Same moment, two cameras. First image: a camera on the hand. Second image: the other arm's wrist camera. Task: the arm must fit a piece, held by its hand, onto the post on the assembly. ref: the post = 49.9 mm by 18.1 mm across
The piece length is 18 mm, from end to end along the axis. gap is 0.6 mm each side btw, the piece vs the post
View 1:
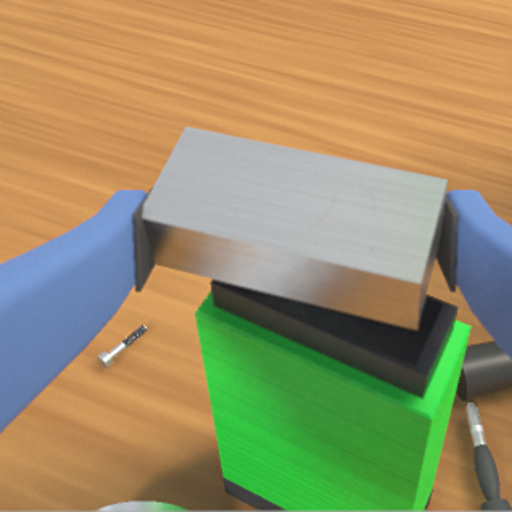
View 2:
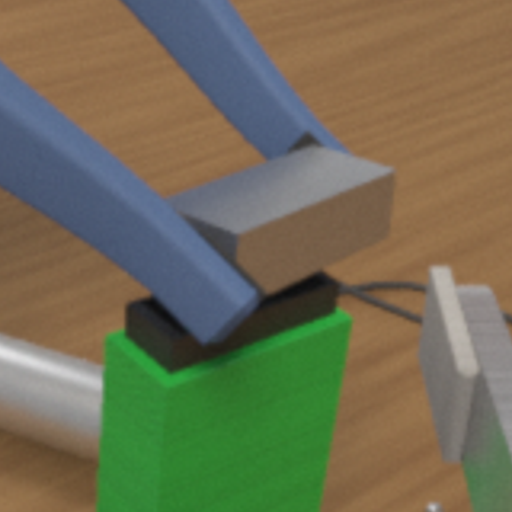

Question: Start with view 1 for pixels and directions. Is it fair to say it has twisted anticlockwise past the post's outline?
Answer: Yes
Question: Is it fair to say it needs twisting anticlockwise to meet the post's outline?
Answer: No
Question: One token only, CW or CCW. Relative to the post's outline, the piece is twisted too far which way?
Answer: CCW
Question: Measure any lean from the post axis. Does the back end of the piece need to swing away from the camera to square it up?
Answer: Yes
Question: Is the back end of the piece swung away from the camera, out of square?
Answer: No
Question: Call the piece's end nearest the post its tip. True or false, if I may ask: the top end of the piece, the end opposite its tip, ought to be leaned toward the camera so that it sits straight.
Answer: False
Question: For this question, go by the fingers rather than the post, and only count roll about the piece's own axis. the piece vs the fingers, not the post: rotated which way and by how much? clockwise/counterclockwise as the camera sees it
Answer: clockwise, 17.4°
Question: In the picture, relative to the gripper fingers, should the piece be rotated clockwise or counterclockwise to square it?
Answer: It should be rotated counterclockwise.
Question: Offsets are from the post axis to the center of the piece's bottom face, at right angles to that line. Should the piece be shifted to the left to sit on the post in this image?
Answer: No
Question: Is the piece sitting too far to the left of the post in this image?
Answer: Yes
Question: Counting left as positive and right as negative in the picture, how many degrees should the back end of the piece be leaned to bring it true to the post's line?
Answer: -3.4°
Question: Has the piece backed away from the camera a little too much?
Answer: Yes
